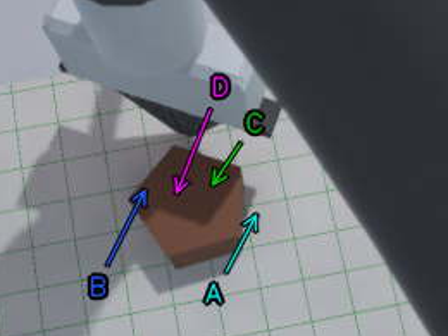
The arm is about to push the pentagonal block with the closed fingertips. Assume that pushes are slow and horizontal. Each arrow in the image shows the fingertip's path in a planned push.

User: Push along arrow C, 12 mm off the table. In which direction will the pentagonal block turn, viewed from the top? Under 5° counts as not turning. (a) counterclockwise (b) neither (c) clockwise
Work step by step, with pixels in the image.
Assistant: The push goes from [240, 143] to [213, 184].
In the image, it goes mostly down.
The center of mass is at [193, 208].
The push's line passes through the center of mass.
Pushing down, through the center of mass, slides it with almost no turn.
Answer: b
